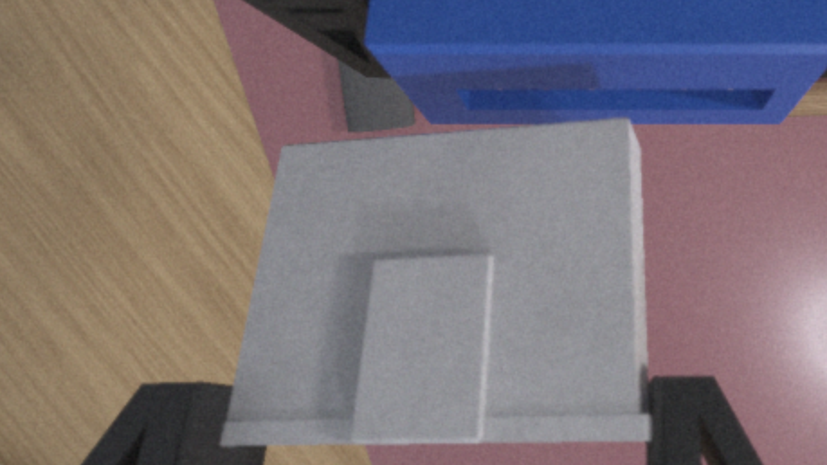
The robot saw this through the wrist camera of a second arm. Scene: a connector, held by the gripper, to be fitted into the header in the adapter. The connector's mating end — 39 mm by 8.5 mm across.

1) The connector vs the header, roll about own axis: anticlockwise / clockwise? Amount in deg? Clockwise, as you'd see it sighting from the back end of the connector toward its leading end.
Anticlockwise, 10°
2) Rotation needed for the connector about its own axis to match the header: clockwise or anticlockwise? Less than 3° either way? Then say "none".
Clockwise
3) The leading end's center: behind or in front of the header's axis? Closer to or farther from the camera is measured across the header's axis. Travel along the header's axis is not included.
In front
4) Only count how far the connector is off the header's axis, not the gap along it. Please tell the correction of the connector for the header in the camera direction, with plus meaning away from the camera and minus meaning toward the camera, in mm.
+7.9 mm
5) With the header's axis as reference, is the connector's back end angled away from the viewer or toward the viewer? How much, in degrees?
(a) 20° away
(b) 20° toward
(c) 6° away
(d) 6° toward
d
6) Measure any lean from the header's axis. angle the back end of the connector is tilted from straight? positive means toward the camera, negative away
+6°
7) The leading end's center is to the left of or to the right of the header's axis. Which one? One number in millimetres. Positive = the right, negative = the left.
-18.1
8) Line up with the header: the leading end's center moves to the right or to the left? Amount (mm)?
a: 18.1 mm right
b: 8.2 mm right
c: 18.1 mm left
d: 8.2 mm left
a
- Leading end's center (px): (462, 144)
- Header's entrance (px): (615, 100)
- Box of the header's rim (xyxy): [455, 88, 776, 110]
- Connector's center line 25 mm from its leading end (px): (442, 388)
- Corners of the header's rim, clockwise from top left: (455, 88), (776, 88), (762, 110), (468, 110)
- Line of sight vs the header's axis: 72°
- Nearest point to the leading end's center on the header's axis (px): (615, 163)
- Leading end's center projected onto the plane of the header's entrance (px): (467, 75)
